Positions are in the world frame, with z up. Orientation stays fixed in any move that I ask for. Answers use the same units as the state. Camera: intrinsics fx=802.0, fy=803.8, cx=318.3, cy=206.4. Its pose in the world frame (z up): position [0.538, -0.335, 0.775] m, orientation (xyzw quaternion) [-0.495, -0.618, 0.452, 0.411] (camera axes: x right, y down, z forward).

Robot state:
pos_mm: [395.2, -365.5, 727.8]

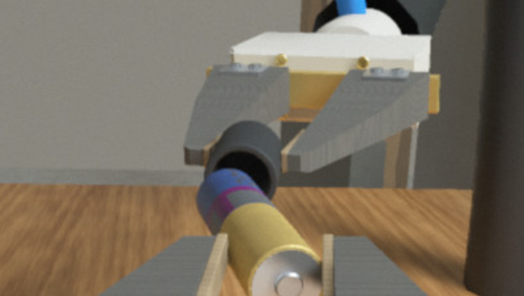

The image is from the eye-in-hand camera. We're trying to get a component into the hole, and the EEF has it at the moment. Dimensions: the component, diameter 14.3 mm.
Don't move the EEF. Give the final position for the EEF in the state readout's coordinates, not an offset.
[395.2, -365.5, 727.8]
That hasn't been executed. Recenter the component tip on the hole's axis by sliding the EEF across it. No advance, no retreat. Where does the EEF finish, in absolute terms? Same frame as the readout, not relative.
[394.8, -364.9, 723.9]
